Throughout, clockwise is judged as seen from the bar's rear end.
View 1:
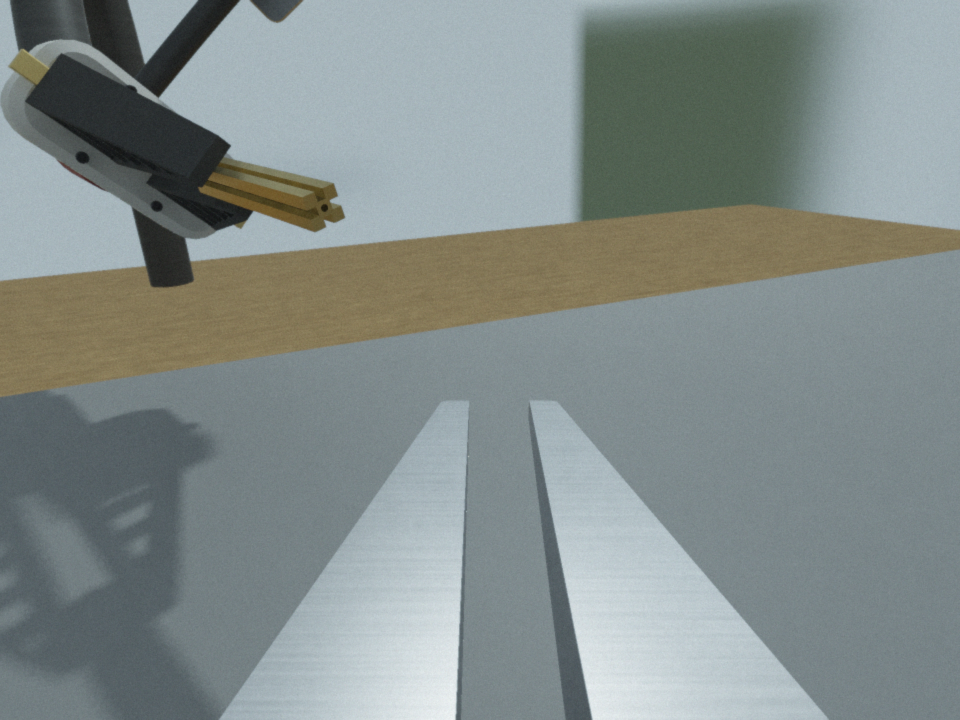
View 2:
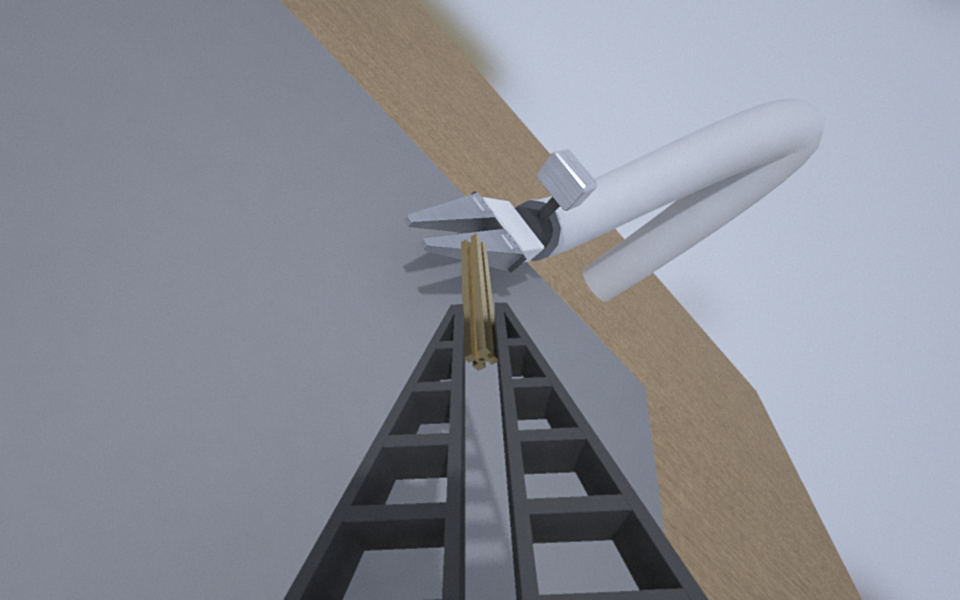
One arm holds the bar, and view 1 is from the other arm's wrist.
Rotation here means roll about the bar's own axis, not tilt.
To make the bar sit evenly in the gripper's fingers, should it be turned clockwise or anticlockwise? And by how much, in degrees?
Clockwise, 31 deg

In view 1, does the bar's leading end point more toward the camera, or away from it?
Toward

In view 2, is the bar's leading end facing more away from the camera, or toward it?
Away

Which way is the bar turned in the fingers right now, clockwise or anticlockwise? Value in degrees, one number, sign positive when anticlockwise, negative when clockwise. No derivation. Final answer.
31
